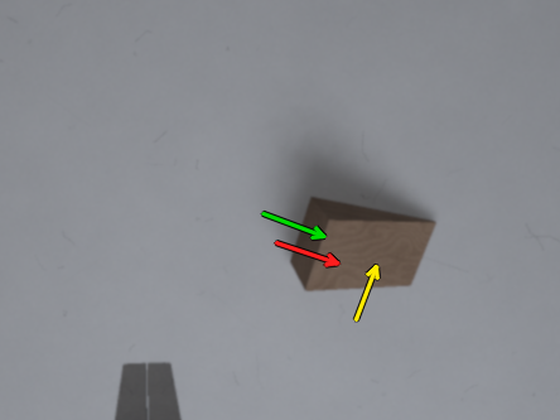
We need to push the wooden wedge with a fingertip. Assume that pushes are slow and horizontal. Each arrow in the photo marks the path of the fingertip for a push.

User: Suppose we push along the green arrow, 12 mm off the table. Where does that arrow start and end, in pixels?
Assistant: From (263, 213) to (323, 236)

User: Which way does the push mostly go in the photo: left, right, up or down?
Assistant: right

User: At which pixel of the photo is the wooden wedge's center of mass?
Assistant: (351, 246)

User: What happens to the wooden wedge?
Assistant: It slides along with almost no turn.
